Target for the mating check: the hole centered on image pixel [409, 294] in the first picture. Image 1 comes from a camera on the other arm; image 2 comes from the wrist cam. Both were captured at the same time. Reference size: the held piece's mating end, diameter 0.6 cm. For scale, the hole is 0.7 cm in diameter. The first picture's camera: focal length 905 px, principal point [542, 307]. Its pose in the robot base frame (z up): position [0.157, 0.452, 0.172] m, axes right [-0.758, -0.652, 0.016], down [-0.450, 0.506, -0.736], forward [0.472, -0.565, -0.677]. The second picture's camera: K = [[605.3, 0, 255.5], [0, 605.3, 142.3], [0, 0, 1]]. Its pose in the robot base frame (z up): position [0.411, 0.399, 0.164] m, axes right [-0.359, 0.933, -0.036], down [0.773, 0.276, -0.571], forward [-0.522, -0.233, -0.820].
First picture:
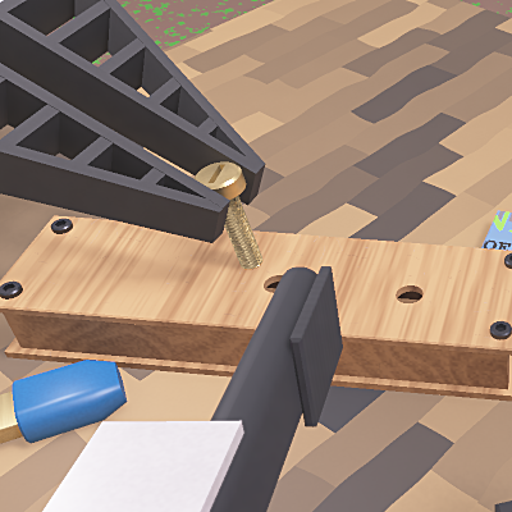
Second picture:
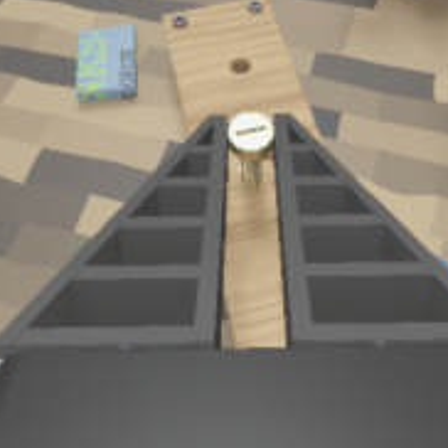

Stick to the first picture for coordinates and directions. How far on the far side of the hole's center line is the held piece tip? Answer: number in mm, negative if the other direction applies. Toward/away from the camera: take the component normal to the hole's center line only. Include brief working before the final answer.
The first picture: tip at [252, 262], hole at [409, 294]
The second picture: tip at [251, 181], hole at [240, 66]
Let g be the gap along the axis, d the offset away from the first picture's camera, and s the offset to the right in the first picture
s ≈ -37.4 mm
In the first picture it looks 12.6 mm out along the axis: 0.75 g + 0.66 d + 0.07 s = 12.6
In the second picture it looks -32.1 mm out along the axis: 0.67 g - 0.39 d + 0.63 s = -32.1
Solving: g = 0.4 mm, d = 22.6 mm
Final answer: 22.6
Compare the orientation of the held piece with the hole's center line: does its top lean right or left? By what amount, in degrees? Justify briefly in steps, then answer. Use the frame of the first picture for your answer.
Tip at [252, 262]
20 mm back along its center line: [227, 200]
If it were straight, that would be at [235, 200]
The difference has a component of 8.4 px left
At about 4.24 px/mm, that's 8.4 / 4.24 = 2.0 mm
Its top leans asin(2.0 / 20) = 6° that way, so its tip points right
Final answer: Left, 6°
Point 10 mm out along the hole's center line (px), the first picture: [406, 264]
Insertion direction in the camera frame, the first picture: [-0.02, 0.74, 0.68]
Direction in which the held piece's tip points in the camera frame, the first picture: [0.09, 0.73, 0.68]
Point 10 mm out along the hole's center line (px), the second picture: [238, 44]
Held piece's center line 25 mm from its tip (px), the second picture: [250, 137]
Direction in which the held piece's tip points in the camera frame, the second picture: [0.00, 0.49, 0.87]
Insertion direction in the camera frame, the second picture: [0.04, 0.57, 0.82]
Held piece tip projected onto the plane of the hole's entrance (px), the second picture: [251, 182]
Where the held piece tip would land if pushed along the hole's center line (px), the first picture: [252, 264]
